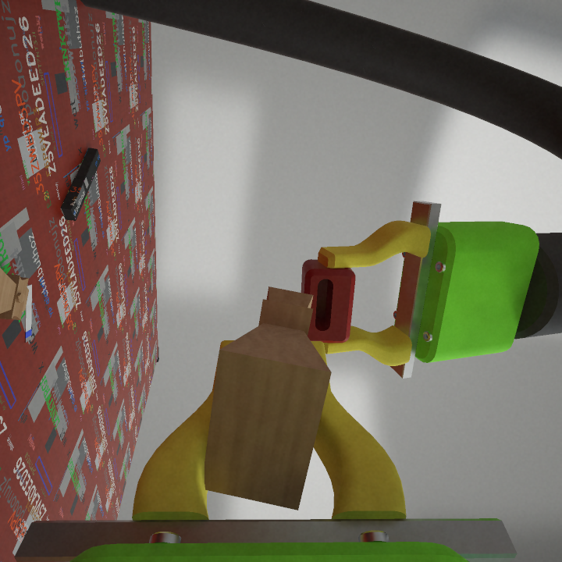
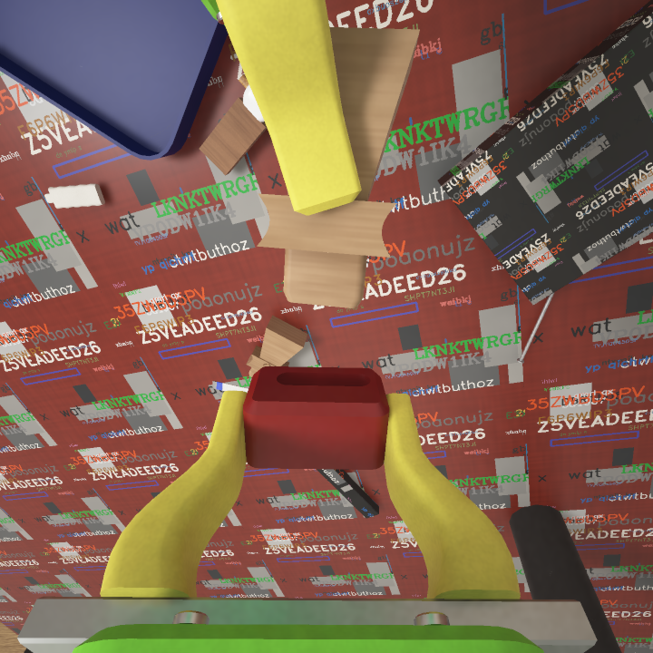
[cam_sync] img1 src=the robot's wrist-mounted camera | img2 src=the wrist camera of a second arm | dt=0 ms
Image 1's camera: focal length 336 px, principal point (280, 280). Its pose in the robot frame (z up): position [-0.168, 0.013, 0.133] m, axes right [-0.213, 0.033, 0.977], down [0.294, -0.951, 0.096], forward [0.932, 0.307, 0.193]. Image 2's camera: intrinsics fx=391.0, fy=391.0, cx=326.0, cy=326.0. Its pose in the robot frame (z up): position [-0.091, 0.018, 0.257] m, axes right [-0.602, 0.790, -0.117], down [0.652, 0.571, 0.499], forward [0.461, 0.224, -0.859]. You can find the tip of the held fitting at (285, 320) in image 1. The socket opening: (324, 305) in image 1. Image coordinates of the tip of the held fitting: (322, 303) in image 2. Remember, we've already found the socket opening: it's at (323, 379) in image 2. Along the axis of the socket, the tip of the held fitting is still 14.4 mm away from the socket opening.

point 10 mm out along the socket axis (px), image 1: (327, 315)
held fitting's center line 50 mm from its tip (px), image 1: (268, 400)
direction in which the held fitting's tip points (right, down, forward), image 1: [0.10, -0.27, 0.96]
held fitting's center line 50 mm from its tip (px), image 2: (336, 103)
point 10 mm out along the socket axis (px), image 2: (324, 343)
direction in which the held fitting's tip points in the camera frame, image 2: [-0.07, 0.96, 0.27]
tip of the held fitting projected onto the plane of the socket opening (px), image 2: (321, 350)
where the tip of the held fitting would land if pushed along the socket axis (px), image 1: (284, 306)

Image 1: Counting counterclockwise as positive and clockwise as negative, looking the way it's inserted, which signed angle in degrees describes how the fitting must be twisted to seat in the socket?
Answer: 8°

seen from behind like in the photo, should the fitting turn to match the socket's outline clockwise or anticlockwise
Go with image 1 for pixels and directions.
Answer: anticlockwise

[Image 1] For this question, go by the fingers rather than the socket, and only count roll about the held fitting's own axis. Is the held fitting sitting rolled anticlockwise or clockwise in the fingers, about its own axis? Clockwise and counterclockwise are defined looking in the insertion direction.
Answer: clockwise

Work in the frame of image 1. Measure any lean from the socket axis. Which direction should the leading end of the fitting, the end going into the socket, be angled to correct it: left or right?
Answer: left

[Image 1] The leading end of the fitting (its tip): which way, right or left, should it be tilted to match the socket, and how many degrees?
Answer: Left, 6°

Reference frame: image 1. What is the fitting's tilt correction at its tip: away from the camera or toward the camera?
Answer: The tip needs 4° toward the camera.

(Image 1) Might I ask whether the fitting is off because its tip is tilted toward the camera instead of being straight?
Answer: No
